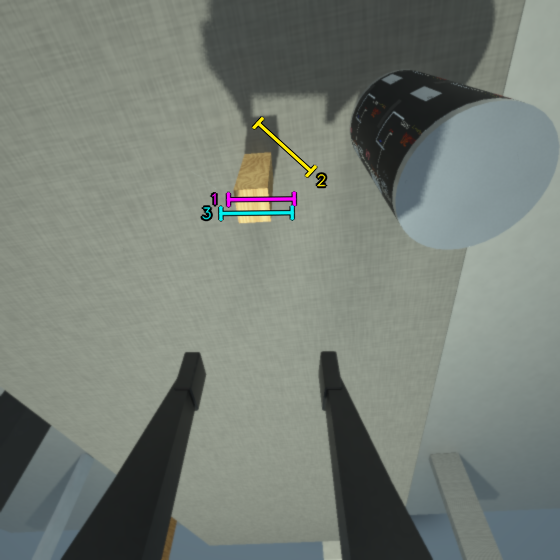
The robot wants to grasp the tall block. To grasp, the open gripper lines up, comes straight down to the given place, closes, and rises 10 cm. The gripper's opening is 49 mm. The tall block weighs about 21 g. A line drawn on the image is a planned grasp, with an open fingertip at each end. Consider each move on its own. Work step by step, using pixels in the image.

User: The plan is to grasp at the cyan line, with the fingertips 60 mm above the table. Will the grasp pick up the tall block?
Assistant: Open fingertips: (220, 213) and (292, 212)
Way in: clear.
The fingers overlap it by 12 mm from their tips.
Width at the pads: 21 mm
Once gripped, the pads press on it head-on.
Weight: about 21 g
Center of mass: (256, 184), 9 mm horizontally from the middle of where it's gripped
The pads can hold that.
Answer: Yes.

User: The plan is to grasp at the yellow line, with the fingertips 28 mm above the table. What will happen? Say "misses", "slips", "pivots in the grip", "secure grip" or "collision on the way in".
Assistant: Open fingertips: (258, 123) and (311, 171)
Way in: clear.
Between the pads: nothing. They close 9 mm to the side of it.
Answer: misses
